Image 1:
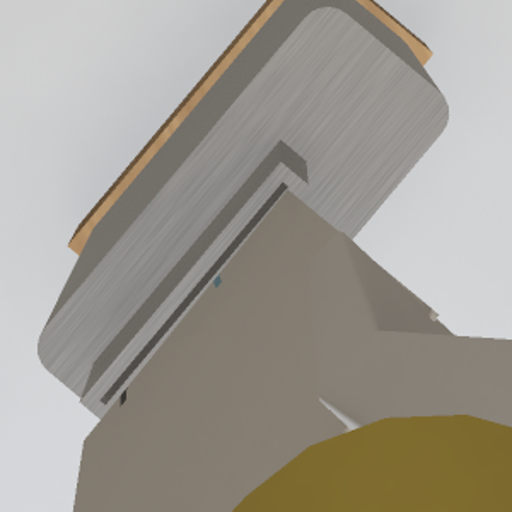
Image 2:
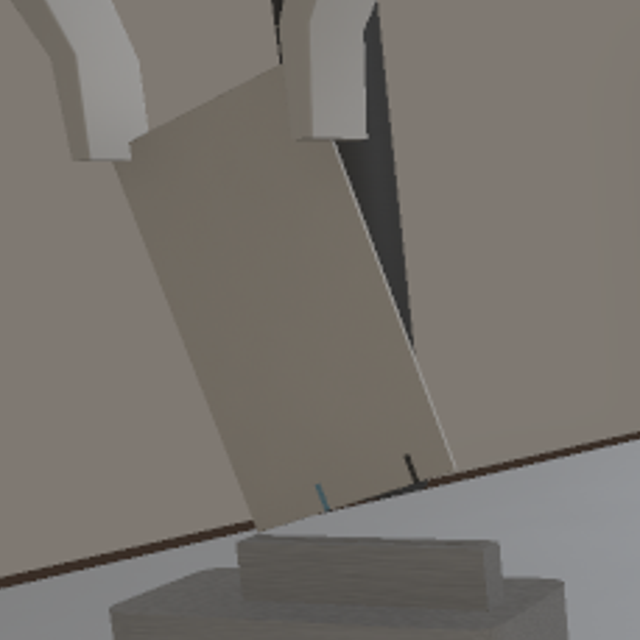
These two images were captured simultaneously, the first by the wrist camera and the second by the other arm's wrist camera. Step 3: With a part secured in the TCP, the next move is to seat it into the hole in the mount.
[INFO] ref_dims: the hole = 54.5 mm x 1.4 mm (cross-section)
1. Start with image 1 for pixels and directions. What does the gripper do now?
Tilt the part's rear end 6° left and 15° farther from the camera, pivoting on its tip. Turn it 3° counterclockwise, as seen from its rear end. Move the part 1 mm farther from the camera. Then slide it straight in.
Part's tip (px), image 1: (192, 310)
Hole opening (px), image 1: (194, 293)
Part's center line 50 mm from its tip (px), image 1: (214, 415)
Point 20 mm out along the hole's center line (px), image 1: (182, 352)
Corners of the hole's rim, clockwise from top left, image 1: (279, 185), (285, 190), (108, 401), (102, 396)
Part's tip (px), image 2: (353, 502)
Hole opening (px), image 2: (363, 541)
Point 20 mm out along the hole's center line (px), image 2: (353, 447)
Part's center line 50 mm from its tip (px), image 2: (266, 274)
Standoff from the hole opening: 8 mm
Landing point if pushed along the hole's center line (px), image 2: (358, 541)
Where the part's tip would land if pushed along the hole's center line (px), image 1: (196, 287)
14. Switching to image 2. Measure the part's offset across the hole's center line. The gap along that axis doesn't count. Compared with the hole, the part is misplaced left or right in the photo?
Left
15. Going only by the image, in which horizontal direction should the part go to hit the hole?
Rightward
